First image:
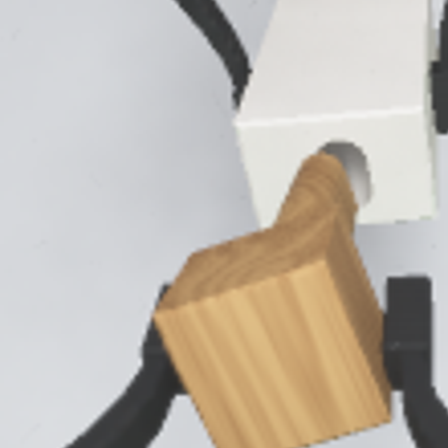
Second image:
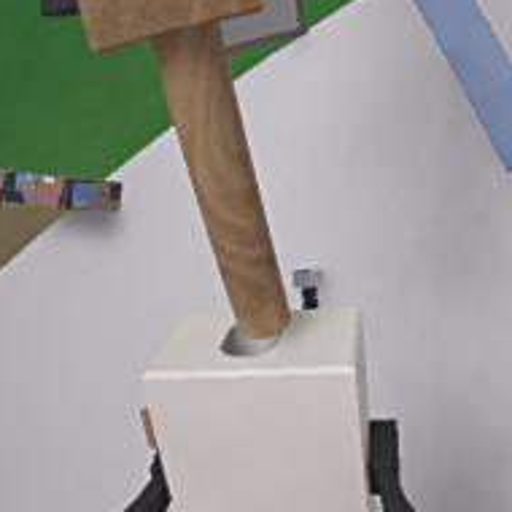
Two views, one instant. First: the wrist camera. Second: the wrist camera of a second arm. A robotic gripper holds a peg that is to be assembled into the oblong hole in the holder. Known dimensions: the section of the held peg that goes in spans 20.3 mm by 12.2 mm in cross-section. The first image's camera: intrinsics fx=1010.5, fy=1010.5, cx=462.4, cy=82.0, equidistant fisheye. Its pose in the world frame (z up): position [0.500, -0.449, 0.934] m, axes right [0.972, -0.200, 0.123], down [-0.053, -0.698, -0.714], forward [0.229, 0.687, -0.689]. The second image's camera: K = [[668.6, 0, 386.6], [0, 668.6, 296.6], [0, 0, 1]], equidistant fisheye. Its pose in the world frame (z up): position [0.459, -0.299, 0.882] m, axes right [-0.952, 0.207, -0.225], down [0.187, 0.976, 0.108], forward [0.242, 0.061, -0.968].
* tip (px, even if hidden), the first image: [327, 191]
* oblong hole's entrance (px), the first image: [343, 177]
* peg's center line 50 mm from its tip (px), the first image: [306, 259]
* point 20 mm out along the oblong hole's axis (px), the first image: [335, 224]
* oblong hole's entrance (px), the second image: [252, 336]
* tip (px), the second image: [263, 312]
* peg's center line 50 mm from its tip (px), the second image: [207, 114]
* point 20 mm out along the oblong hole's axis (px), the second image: [241, 254]
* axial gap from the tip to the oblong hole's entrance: 5.8 mm
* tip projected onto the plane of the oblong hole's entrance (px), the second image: [266, 335]
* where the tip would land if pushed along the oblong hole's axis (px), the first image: [330, 178]
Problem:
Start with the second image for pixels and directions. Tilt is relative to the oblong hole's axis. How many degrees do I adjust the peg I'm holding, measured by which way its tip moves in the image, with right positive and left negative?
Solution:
-7°
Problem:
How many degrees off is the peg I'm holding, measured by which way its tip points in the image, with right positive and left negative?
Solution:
7°
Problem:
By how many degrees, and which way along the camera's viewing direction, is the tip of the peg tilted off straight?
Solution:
17° away from the camera
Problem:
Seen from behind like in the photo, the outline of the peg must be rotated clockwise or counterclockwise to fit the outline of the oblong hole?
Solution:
clockwise
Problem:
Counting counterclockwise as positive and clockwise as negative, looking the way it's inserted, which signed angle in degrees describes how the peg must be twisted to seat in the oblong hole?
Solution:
-13°
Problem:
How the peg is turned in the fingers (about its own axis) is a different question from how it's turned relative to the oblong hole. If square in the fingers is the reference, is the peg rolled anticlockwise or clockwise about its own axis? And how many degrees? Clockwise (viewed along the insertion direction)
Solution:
anticlockwise, 16°
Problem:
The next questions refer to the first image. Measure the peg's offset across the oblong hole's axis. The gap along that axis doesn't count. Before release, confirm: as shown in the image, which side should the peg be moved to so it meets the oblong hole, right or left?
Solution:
Right
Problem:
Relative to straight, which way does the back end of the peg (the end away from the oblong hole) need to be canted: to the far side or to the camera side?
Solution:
Far side
